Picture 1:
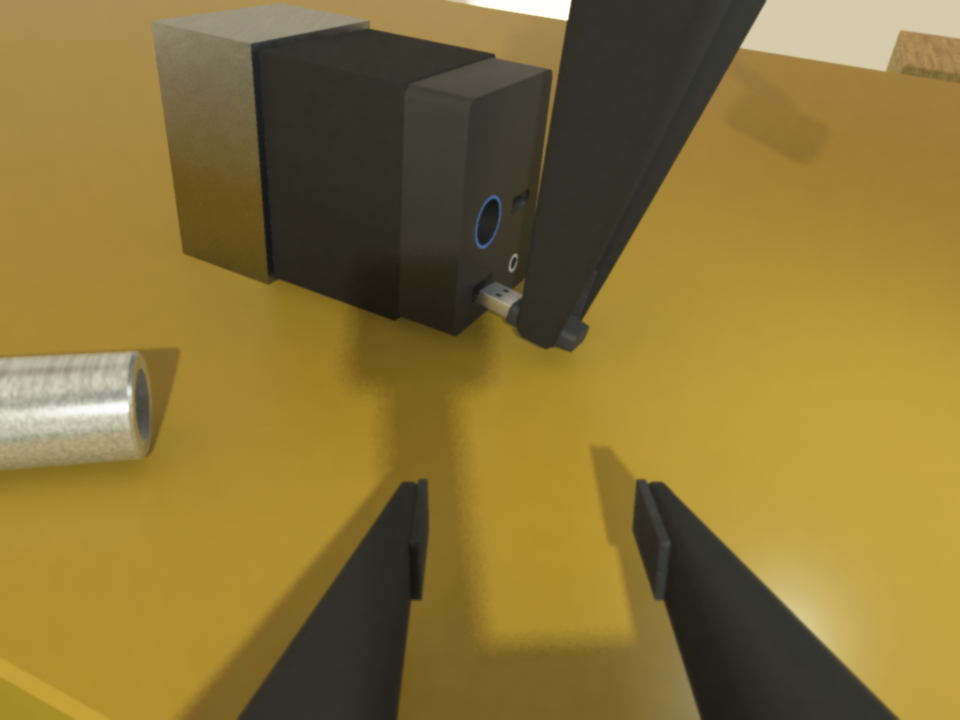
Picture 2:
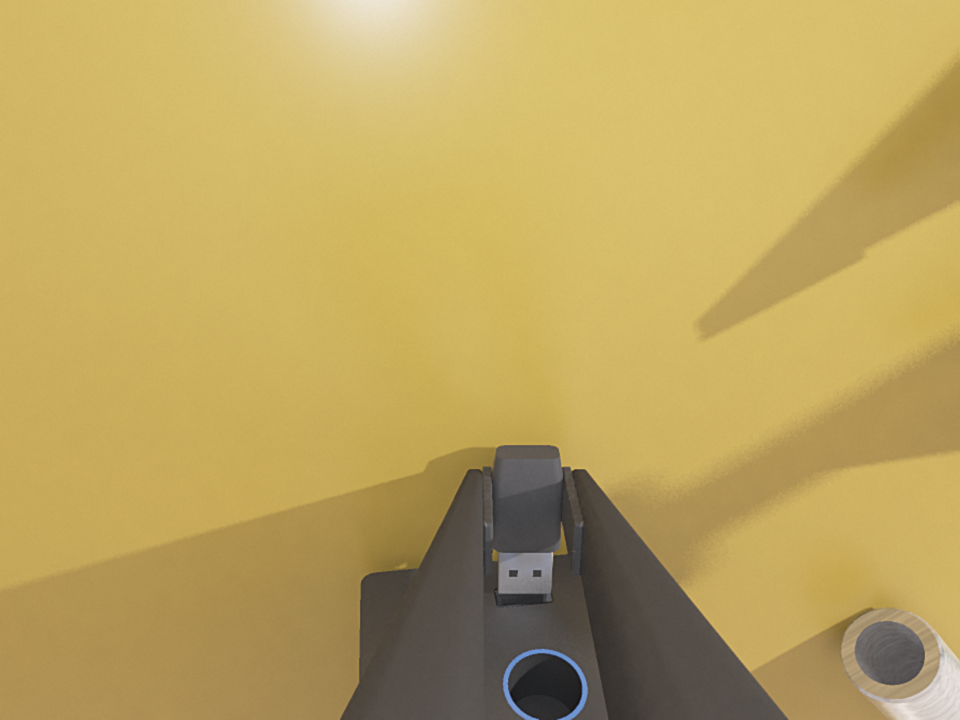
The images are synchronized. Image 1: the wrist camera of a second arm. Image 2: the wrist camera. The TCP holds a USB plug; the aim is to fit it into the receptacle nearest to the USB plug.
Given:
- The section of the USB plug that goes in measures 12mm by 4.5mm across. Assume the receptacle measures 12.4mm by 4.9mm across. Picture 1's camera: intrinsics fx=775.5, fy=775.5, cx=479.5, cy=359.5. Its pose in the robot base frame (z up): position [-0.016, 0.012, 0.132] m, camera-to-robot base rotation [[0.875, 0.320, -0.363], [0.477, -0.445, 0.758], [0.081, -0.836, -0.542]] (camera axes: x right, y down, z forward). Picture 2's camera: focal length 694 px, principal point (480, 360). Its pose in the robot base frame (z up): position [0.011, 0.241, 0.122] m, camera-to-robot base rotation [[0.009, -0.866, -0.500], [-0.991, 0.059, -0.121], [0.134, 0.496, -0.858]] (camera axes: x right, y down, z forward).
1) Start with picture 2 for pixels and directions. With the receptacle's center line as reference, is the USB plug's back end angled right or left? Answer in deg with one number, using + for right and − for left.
-1.4

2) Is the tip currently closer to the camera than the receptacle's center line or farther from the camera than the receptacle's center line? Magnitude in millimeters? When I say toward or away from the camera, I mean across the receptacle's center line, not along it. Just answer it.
1.0 mm farther

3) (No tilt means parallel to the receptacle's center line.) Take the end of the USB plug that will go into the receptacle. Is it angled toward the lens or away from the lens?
Toward the lens

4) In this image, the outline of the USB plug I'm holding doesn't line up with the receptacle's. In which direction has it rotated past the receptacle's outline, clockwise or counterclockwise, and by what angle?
Clockwise, 7.8°.

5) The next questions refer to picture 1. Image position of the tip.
(485, 291)

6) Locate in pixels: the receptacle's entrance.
(482, 287)

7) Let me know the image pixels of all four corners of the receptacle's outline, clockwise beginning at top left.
(473, 287), (491, 273), (490, 286), (472, 301)

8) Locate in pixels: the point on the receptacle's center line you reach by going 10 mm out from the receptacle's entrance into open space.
(509, 296)

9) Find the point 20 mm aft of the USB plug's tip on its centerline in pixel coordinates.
(538, 318)

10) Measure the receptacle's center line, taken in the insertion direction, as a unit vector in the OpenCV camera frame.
[-0.88, -0.32, 0.36]

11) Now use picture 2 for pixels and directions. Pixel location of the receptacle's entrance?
(523, 595)

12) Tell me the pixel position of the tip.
(524, 587)

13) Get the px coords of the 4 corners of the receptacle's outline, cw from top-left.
(495, 589), (547, 584), (552, 601), (498, 606)

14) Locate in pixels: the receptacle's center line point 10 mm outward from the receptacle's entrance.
(525, 564)

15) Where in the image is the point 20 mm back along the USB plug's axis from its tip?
(526, 513)

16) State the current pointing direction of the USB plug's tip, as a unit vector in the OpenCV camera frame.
[0.00, 0.93, 0.36]

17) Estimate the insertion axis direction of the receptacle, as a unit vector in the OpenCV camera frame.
[-0.01, 0.87, 0.50]

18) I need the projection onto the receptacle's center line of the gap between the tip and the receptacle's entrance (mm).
1.4

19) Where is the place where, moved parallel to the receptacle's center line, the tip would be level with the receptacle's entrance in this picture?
(523, 591)

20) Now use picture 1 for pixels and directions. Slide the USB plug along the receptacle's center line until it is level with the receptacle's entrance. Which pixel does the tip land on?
(481, 290)

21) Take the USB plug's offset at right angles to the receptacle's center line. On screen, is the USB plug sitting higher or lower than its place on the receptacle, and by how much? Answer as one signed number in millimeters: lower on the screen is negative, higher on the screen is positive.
-1.0 mm

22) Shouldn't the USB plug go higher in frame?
Yes
